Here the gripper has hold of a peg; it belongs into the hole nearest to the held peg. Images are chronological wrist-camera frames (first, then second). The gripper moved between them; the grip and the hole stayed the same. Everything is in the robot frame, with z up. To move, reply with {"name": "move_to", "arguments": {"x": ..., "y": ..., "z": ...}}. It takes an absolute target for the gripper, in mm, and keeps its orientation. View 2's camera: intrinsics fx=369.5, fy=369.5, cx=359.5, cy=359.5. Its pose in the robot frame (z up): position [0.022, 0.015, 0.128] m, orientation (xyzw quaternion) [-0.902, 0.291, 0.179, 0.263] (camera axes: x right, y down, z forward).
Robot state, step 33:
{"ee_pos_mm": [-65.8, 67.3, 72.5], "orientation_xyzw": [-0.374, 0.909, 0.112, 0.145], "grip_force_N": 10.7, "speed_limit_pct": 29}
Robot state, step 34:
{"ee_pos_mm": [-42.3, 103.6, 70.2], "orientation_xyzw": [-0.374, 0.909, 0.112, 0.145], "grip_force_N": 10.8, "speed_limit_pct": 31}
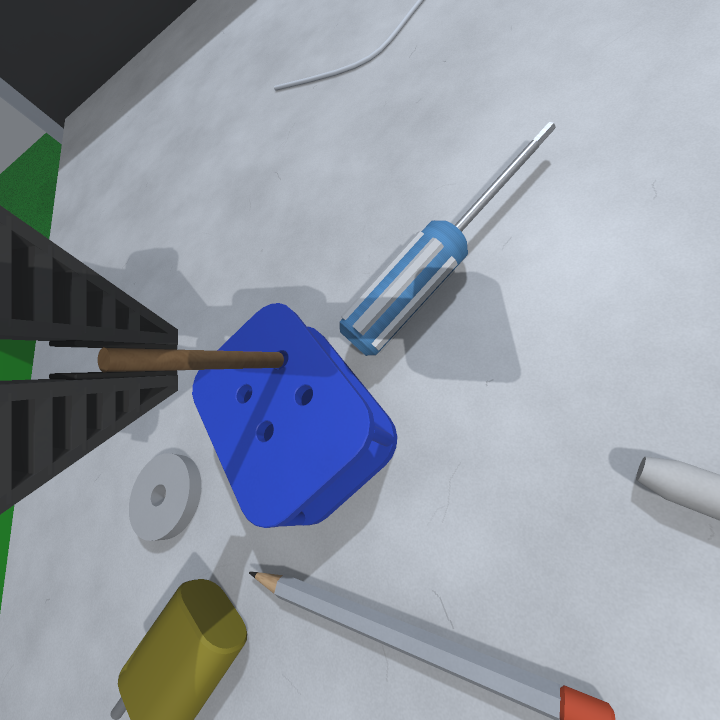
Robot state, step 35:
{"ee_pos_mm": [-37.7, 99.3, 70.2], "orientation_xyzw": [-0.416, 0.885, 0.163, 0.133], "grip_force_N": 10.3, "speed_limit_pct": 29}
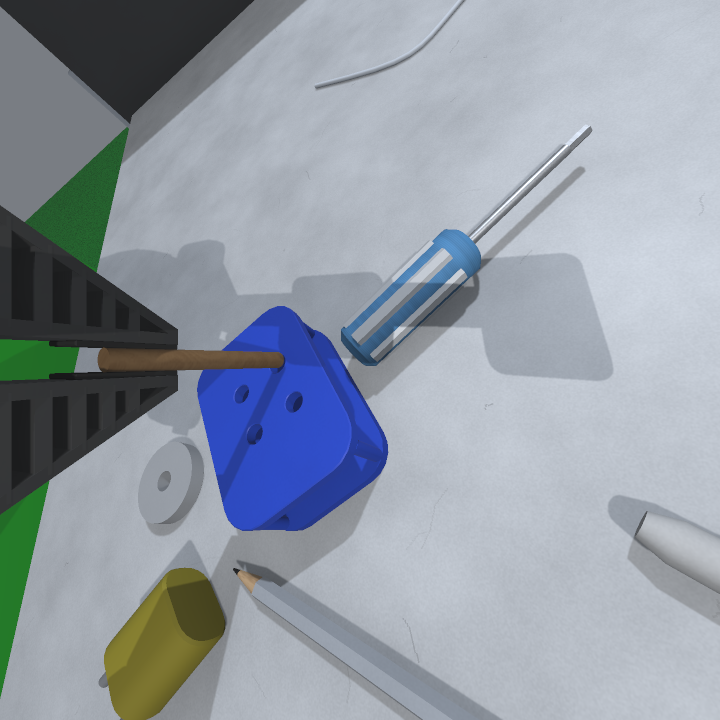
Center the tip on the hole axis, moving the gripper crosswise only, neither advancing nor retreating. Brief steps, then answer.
Now at [-37.7, 99.3, 70.2]
Move by [-2.5, 1.8, 0.0]
x: -37.7 - 2.5 = -40.2
y: 99.3 + 1.8 = 101.1
z: 70.2 + 0.0 = 70.2
So: {"name": "move_to", "arguments": {"x": -40.2, "y": 101.1, "z": 70.2}}
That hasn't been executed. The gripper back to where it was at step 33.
{"name": "move_to", "arguments": {"x": -65.8, "y": 67.3, "z": 72.5}}
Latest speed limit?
29%
